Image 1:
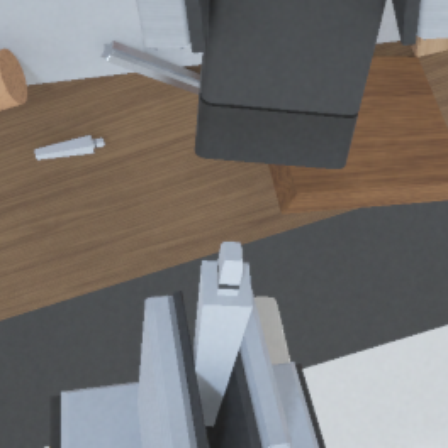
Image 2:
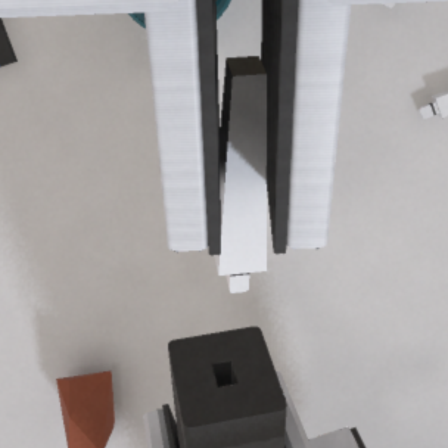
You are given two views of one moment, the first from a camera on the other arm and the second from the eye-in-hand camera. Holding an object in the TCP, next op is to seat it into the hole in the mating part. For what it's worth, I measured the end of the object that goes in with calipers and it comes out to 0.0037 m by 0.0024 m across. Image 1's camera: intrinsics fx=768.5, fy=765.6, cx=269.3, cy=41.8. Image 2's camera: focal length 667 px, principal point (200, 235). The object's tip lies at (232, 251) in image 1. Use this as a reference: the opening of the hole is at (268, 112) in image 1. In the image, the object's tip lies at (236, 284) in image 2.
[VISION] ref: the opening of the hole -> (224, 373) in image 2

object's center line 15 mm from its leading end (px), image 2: (240, 188)

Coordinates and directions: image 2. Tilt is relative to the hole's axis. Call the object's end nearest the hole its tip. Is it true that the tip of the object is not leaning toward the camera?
Yes

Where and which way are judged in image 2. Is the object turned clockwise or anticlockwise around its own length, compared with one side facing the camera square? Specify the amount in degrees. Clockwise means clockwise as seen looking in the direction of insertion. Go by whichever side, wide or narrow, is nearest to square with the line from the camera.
anticlockwise, 12 degrees

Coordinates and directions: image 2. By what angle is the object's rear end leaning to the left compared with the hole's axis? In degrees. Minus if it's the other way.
-2

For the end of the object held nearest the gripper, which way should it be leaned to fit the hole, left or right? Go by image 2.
left

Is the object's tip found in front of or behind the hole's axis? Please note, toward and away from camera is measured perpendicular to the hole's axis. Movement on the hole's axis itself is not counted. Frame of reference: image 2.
in front

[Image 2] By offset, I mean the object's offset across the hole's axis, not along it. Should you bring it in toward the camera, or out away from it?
Out away from it
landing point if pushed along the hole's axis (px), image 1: (253, 120)
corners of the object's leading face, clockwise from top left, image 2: (227, 276), (241, 275), (245, 291), (231, 293)
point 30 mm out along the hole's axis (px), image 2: (219, 208)
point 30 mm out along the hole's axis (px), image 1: (235, 304)
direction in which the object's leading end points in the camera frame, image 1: [0.17, -0.86, -0.49]
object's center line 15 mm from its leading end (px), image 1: (215, 338)
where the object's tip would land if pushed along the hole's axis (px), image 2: (237, 379)

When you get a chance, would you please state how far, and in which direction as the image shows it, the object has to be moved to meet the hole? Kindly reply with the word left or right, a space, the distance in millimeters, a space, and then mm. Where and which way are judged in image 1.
right 1.4 mm

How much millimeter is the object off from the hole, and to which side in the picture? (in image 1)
1.4 mm to the left

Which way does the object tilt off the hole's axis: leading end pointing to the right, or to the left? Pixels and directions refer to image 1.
right

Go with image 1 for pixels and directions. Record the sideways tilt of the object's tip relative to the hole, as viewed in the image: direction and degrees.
Right, 2°
